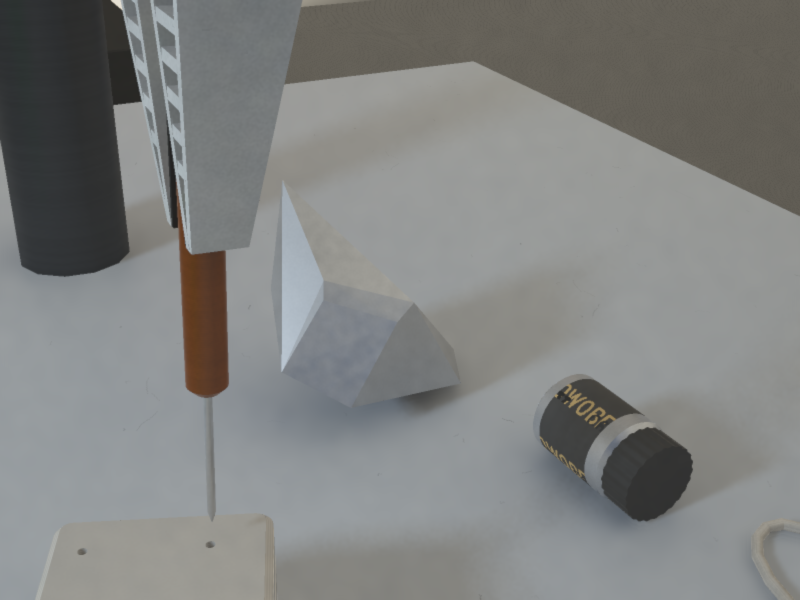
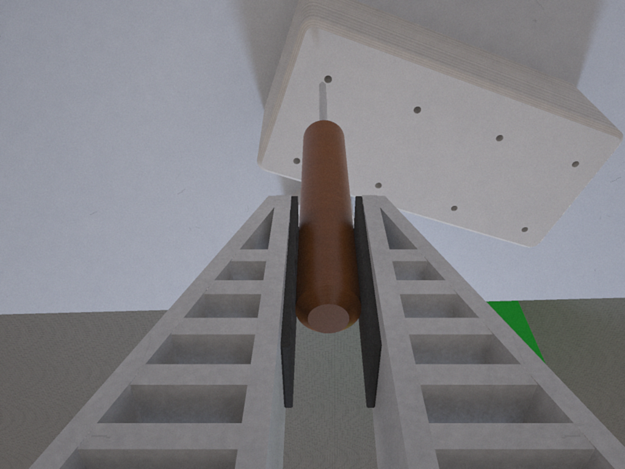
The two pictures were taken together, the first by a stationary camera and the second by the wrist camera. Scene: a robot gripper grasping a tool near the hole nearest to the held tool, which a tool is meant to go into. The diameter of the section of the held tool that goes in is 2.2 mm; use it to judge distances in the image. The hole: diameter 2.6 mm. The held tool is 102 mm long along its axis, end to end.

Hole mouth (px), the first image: (210, 544)
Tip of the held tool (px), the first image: (212, 521)
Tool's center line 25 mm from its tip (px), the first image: (209, 438)
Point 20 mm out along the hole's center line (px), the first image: (204, 481)
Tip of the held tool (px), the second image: (322, 81)
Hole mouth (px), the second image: (328, 79)
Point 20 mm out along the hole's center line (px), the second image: (330, 106)
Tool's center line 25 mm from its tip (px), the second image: (323, 114)
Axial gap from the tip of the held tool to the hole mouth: 5 mm
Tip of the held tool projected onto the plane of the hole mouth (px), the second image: (321, 75)
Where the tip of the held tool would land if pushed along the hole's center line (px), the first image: (213, 538)

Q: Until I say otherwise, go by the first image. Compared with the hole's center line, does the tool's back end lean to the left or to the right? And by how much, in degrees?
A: 2° right

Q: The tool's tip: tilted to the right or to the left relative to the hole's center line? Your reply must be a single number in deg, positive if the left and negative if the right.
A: +2

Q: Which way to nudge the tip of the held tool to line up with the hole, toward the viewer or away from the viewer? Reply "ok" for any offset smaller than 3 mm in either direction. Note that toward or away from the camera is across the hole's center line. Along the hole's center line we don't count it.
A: ok

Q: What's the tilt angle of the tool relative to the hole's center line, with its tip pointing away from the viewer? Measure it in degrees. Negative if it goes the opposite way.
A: -1

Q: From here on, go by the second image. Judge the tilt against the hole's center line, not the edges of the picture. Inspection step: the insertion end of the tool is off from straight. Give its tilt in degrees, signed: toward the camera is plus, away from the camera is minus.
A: -3°

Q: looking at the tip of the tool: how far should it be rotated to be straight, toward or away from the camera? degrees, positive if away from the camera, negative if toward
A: -3°

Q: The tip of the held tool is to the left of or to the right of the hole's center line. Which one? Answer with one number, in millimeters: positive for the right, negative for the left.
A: -2

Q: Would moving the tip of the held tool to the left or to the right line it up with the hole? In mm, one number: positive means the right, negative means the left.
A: +2
